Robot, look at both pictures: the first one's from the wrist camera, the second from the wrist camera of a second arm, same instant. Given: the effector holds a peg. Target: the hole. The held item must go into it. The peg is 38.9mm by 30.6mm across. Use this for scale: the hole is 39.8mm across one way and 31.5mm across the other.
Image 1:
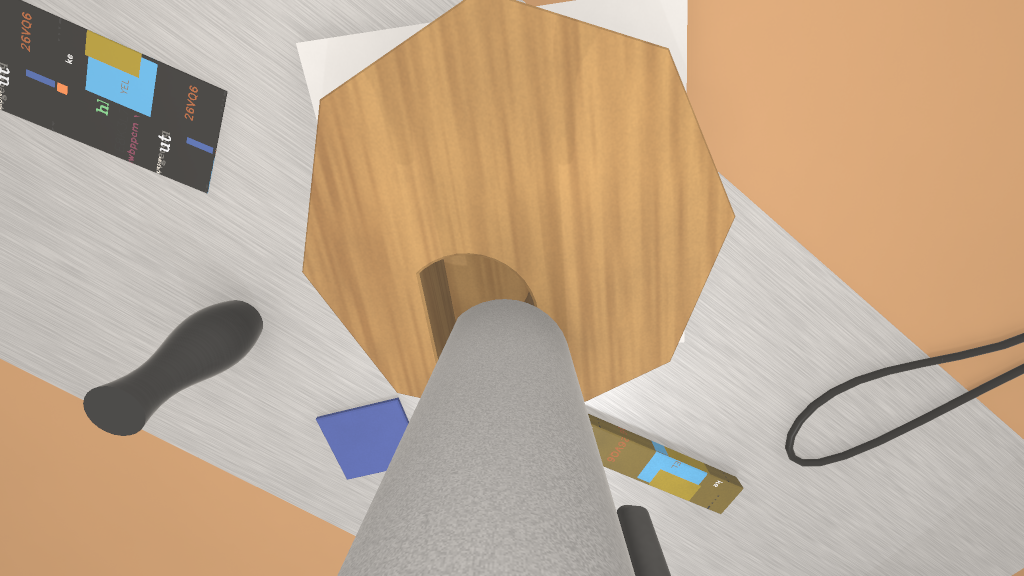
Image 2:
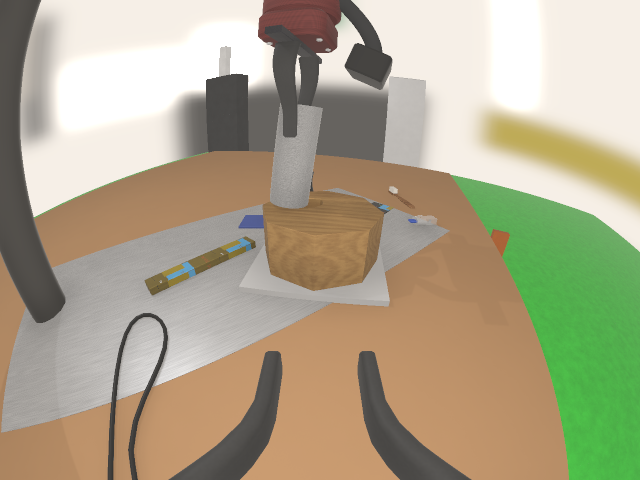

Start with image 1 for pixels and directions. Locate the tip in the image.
(504, 362)
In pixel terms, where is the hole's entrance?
(468, 321)
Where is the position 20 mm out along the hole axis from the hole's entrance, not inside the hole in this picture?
(461, 353)
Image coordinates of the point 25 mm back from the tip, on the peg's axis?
(501, 402)
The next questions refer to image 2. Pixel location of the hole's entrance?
(303, 201)
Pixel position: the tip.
(288, 201)
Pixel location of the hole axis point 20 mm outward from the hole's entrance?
(303, 182)
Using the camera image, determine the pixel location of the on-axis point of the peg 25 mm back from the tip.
(291, 177)
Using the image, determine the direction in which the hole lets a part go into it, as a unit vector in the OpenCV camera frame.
[-0.03, 0.88, 0.46]
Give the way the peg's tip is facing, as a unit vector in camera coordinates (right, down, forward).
[-0.15, 0.87, 0.47]
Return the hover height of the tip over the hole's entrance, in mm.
2.5
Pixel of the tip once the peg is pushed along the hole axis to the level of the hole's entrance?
(289, 203)
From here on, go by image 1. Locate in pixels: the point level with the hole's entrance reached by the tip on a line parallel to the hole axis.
(504, 358)
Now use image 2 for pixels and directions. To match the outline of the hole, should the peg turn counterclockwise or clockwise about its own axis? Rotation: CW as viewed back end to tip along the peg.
Clockwise
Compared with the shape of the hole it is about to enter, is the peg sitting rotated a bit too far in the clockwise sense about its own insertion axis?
No
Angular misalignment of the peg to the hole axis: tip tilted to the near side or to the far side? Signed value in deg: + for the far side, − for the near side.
1
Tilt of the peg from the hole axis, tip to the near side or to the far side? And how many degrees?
1 deg to the far side
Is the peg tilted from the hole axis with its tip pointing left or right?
Left
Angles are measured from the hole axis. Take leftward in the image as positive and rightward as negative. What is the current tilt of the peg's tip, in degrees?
7°
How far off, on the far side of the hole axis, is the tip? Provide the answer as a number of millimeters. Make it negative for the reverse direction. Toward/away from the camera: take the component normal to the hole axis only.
-6.1
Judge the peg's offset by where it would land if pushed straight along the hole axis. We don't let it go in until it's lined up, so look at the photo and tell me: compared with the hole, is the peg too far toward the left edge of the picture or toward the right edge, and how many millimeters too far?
Toward the left edge, 15.0 mm
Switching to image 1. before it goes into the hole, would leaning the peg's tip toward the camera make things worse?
no
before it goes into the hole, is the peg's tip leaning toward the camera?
no
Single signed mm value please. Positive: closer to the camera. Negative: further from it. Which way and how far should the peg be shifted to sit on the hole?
10.9
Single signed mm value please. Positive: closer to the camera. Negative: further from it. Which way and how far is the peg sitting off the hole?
-10.9
